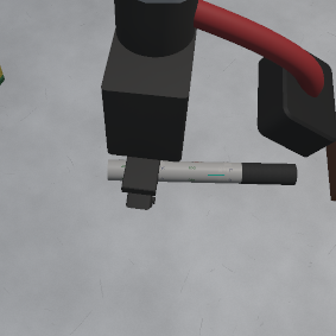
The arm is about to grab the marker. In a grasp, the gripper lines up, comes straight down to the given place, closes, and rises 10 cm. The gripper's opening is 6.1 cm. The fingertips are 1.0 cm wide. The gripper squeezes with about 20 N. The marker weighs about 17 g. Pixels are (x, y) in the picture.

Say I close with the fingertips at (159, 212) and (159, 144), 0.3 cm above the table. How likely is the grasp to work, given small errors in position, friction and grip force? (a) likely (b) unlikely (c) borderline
a
